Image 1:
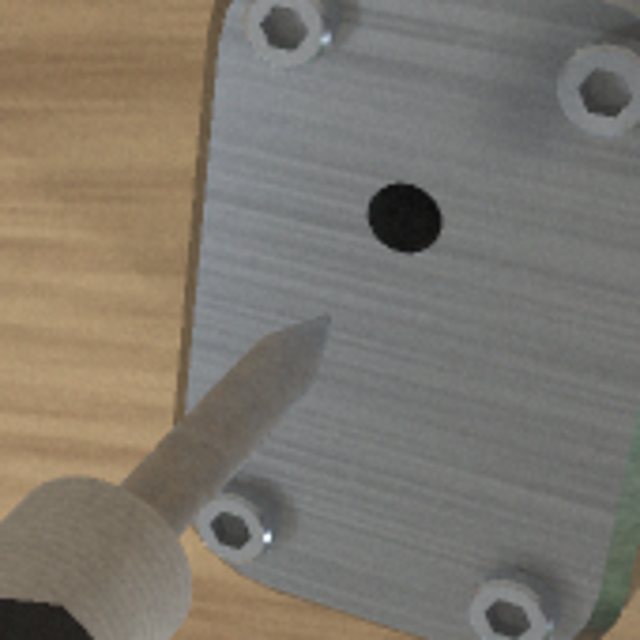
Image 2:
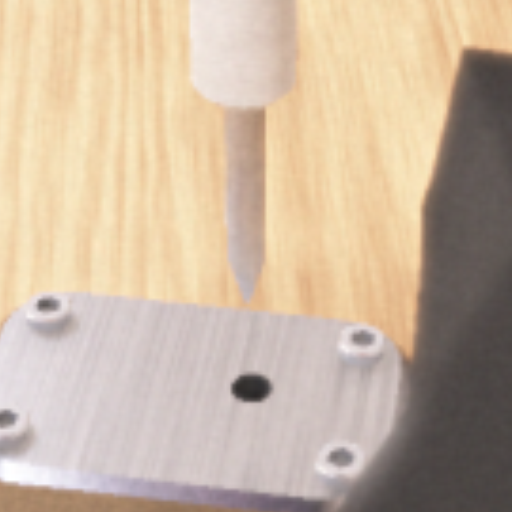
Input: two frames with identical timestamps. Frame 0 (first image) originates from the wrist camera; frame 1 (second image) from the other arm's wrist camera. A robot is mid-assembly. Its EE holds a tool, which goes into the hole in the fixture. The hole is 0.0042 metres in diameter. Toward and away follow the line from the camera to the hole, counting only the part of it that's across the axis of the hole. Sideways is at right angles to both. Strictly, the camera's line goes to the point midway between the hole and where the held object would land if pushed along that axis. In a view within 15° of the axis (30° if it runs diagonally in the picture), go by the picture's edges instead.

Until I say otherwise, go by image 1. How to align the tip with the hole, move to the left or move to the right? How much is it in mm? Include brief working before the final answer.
Tip at x=326, y=319, hole at x=404, y=218
Gap along the axis ≈ 12.2 mm
Pushed straight in, it lands at x=416, y=225
Its miss has a component of 13.5 px to the right
Scale that way ≈ 18.44 px/mm
Offset = 13.5 / 18.44 = 0.7 mm
Final answer: 0.7 mm left
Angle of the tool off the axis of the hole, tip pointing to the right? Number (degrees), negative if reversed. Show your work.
Tip at x=326, y=319
20 mm back along its center line: x=156, y=502
If it were straight, that would be at x=153, y=501
The difference has a component of 3.4 px to the right
At about 21.76 px/mm, that's 3.4 / 21.76 = 0.2 mm
Its back end leans asin(0.2 / 20) = 1° that way, so its tip points to the left
Final answer: -1
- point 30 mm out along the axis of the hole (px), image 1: x=160, y=470
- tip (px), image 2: x=247, y=301
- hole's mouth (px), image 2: x=251, y=388
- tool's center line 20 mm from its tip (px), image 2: x=245, y=131
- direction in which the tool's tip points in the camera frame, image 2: [0.00, 0.75, 0.66]
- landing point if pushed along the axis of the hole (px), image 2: x=248, y=392
